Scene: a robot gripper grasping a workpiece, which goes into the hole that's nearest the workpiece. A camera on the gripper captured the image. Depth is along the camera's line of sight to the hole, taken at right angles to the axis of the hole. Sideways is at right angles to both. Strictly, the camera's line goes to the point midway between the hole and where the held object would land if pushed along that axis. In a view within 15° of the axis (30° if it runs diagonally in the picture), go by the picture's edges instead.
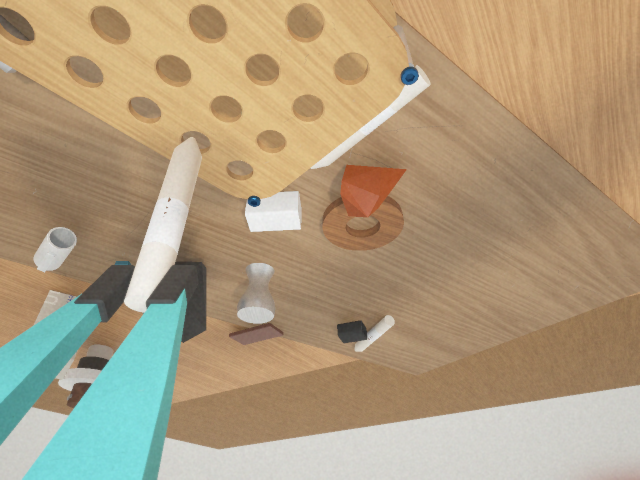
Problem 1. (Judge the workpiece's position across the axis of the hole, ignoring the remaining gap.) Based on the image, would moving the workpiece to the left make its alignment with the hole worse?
Yes
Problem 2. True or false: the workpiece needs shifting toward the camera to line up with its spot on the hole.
False
